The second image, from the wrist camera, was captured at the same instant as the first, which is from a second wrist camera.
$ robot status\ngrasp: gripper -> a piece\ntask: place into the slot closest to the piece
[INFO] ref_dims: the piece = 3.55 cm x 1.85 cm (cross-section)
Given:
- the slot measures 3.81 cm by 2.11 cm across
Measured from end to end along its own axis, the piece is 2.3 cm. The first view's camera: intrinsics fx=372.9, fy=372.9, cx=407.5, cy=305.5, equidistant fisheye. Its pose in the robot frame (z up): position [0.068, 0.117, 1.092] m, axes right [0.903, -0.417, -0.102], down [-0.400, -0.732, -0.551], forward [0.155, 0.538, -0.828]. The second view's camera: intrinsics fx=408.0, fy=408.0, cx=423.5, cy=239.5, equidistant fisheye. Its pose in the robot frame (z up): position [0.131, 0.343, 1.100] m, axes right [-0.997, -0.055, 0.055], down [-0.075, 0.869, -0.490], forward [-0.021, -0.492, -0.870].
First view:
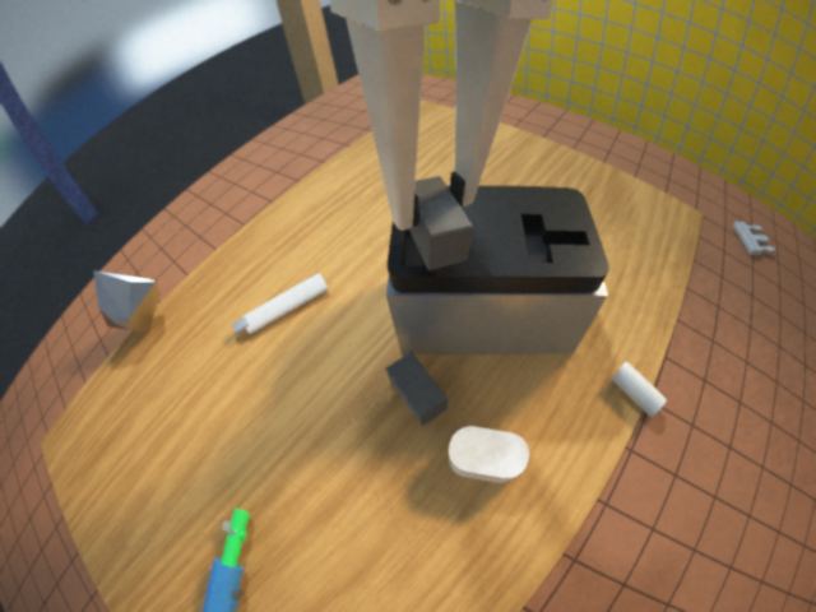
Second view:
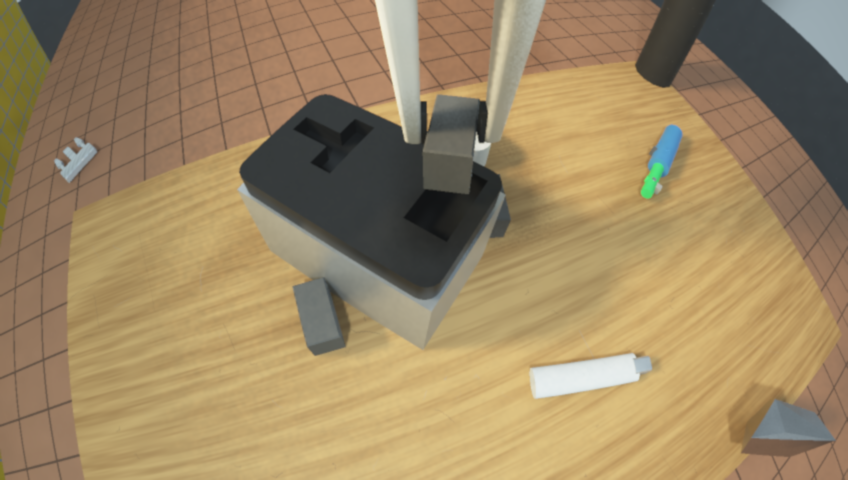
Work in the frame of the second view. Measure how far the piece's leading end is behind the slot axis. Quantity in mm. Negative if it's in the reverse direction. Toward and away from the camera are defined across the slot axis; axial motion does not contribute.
12.4

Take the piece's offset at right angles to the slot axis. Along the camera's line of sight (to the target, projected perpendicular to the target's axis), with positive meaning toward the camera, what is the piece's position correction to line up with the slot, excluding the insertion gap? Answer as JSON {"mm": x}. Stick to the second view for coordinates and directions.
{"mm": 12.4}

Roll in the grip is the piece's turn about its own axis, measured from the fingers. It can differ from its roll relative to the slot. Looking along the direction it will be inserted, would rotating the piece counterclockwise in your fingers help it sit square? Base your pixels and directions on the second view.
Yes

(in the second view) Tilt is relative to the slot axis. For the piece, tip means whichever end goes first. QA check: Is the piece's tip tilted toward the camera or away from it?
The tip is tilted 3° toward the camera.

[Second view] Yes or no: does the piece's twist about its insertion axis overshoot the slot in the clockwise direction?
No

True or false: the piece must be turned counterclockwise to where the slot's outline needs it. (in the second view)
False

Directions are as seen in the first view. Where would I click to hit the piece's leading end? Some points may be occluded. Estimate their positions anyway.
(433, 238)

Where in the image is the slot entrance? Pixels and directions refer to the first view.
(424, 237)

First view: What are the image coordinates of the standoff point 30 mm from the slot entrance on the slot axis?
(419, 191)

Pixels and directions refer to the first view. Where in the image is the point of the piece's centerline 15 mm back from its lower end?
(435, 215)

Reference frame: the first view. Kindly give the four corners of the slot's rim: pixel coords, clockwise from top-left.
(406, 212), (445, 211), (445, 265), (401, 266)

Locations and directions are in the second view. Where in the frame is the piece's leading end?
(451, 161)

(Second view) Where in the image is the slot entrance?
(447, 198)

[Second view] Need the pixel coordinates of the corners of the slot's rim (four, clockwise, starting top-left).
(448, 160), (488, 180), (446, 242), (403, 217)

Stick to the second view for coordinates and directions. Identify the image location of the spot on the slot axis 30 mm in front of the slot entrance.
(455, 152)

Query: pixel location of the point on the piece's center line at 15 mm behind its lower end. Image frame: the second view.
(452, 135)

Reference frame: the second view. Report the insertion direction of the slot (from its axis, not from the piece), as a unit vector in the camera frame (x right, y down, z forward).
[-0.05, 0.49, 0.87]

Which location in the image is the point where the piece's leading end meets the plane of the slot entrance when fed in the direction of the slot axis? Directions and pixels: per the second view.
(449, 176)

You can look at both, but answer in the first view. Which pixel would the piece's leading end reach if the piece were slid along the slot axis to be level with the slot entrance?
(434, 253)

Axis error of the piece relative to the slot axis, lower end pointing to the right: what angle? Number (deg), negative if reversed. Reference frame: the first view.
-5

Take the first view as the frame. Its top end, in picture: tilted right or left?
right

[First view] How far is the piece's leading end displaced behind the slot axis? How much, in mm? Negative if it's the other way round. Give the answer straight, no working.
-11.6

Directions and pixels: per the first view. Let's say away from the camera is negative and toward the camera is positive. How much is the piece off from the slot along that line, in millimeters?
+11.6 mm
